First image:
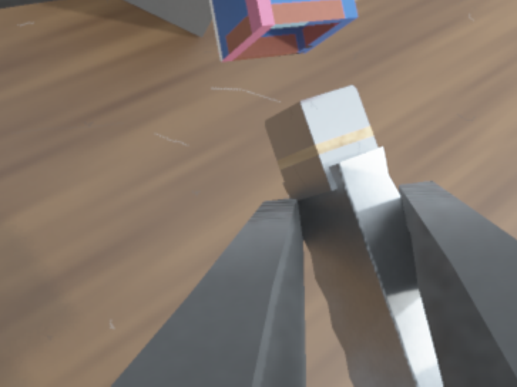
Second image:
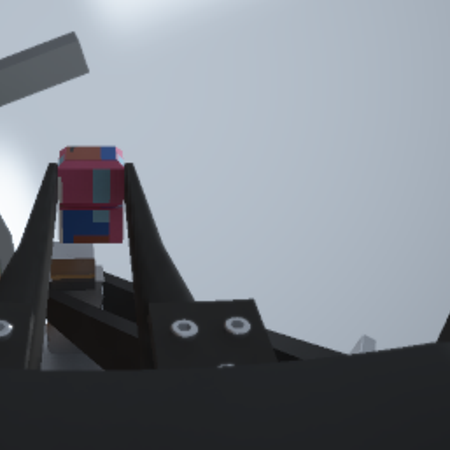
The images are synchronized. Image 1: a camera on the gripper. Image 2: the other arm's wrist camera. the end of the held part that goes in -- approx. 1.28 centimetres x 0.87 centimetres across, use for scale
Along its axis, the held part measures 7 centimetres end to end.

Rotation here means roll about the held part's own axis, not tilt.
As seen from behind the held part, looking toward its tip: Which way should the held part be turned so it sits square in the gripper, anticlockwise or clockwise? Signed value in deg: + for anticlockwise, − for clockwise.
29
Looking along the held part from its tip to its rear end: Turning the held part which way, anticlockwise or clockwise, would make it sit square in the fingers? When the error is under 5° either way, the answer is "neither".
clockwise
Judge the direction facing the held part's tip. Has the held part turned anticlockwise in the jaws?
yes
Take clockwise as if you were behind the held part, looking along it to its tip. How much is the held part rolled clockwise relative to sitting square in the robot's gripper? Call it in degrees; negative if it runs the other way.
29
